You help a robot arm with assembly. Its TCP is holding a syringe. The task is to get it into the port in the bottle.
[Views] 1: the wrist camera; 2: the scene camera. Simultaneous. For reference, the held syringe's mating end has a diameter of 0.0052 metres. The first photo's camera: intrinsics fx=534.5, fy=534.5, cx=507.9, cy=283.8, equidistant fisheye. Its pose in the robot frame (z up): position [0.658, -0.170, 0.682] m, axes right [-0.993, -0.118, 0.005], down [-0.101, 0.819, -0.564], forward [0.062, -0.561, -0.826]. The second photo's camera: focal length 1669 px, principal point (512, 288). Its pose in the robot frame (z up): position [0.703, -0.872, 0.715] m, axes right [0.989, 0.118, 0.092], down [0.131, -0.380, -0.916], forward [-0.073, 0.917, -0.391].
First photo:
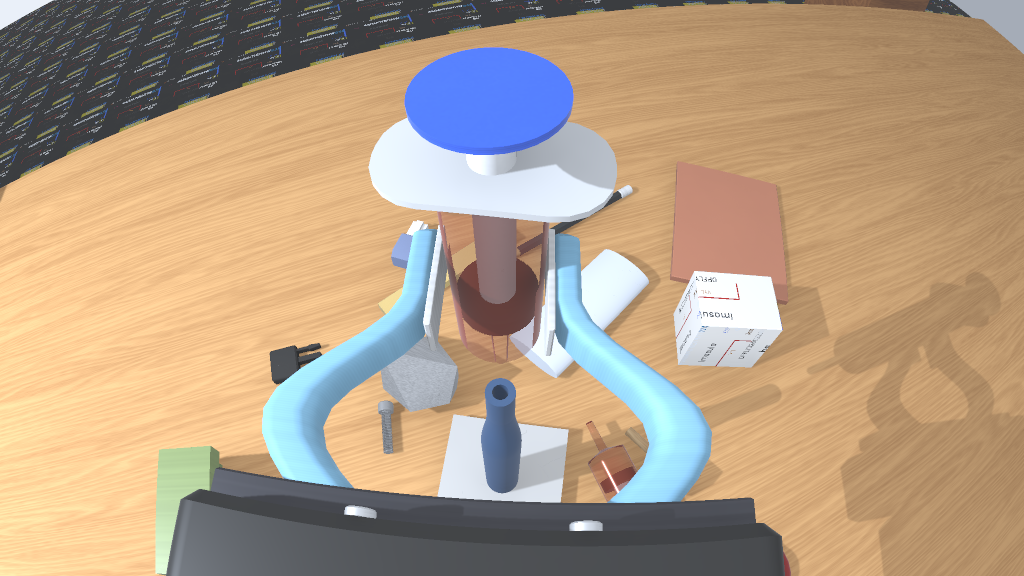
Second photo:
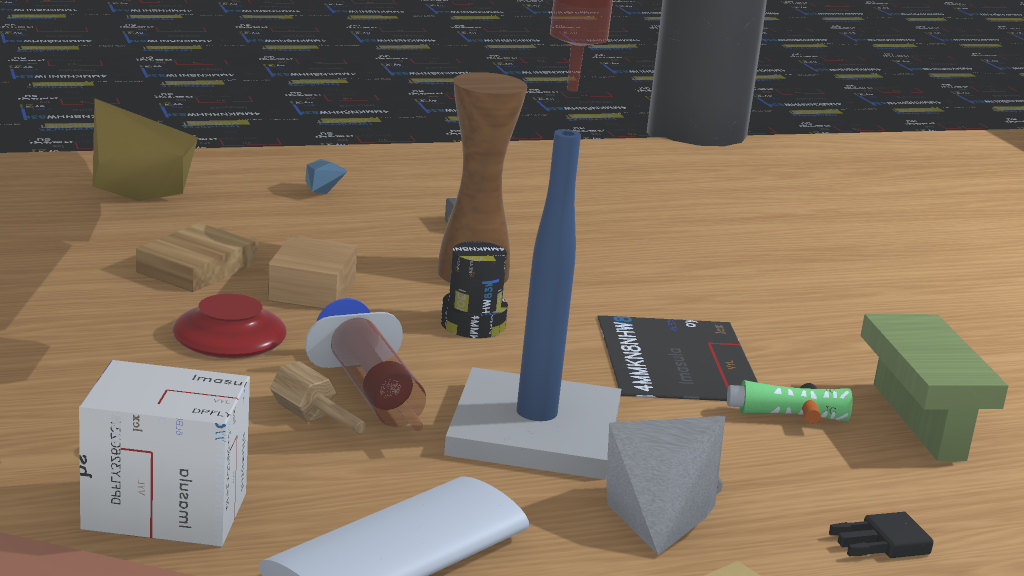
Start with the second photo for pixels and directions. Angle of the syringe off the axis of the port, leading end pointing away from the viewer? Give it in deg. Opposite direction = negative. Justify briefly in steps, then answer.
Leading end at (572, 89)
30 mm back along its center line: (581, 14)
If it were straight, that would be at (580, 14)
The difference has a component of 0.6 px away from the viewer
At about 0.62 px/mm, that's 0.6 / 0.62 = 1.0 mm
Its rear end leans asin(1.0 / 30) = 2° that way, so its leading end points toward the viewer
Answer: -2

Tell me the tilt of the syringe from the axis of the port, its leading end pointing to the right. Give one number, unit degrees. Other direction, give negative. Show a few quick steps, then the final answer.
Leading end at (572, 89)
30 mm back along its center line: (581, 14)
If it were straight, that would be at (580, 14)
The difference has a component of 0.9 px to the right
At about 2.61 px/mm, that's 0.9 / 2.61 = 0.3 mm
Its rear end leans asin(0.3 / 30) = 1° that way, so its leading end points to the left
Answer: -1

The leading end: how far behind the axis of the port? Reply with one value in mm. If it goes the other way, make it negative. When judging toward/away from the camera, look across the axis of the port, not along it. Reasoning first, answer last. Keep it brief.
The second photo: leading end at (572, 89), port at (567, 133)
The first photo: leading end at (501, 357), port at (500, 392)
Let g be the gap along the axis, d the offset away from the second photo's camera, and s the offset to the right in the second photo
s ≈ -0.1 mm
In the second photo it looks 17.0 mm out along the axis: 0.95 g + 0.3 d = 17.0
In the first photo it looks 10.7 mm out along the axis: 0.39 g - 0.92 d + 0.08 s = 10.7
Solving: g = 19.0 mm, d = -3.6 mm
Answer: -3.6

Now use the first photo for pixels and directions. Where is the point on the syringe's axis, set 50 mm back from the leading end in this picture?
(496, 266)

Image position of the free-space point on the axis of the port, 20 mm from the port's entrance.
(499, 367)

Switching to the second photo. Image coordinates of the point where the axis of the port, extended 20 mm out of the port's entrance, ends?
(573, 84)

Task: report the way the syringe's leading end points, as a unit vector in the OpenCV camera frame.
[-0.11, 0.93, 0.36]

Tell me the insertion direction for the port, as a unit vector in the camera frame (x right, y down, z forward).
[-0.09, 0.92, 0.39]

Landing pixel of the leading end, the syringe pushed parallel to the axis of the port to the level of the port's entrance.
(567, 136)

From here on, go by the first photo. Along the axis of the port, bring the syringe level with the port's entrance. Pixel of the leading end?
(501, 382)
